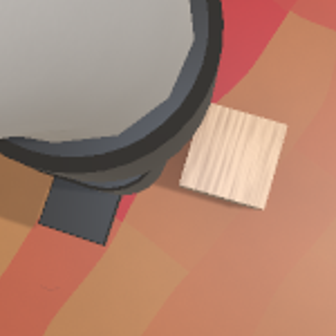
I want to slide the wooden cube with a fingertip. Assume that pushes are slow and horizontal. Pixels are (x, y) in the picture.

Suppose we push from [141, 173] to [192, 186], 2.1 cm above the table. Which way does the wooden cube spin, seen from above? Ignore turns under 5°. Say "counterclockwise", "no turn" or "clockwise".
counterclockwise
